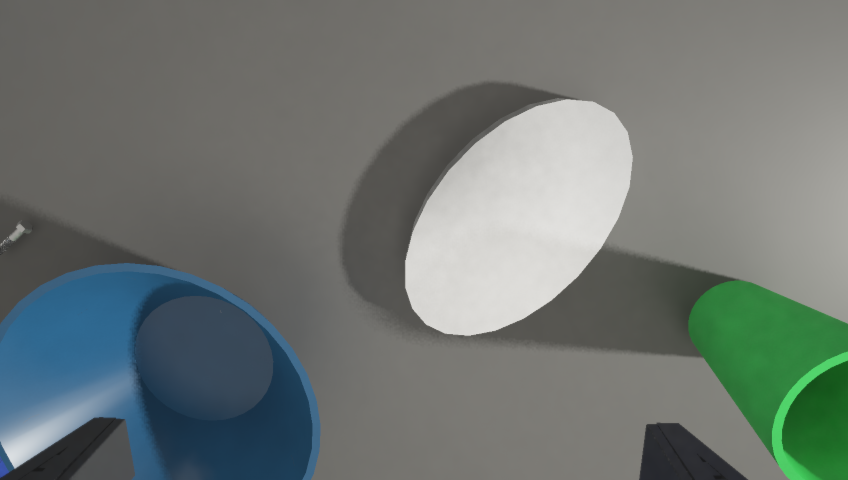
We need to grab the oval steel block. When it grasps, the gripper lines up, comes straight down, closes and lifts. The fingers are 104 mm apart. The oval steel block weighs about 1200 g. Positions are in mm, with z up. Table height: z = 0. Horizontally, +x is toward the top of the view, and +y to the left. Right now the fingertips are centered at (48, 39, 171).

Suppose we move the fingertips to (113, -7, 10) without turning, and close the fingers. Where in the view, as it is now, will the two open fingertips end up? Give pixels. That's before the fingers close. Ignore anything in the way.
(398, 98) and (629, 98)

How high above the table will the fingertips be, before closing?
10 mm

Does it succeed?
No.

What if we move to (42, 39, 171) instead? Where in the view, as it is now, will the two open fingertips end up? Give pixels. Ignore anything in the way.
(136, 472) and (638, 478)

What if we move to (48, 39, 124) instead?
(218, 341) and (581, 344)

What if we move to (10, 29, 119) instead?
(267, 446) and (598, 449)

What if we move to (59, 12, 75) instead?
(337, 254) and (623, 255)

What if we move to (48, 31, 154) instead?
(201, 402) and (649, 406)
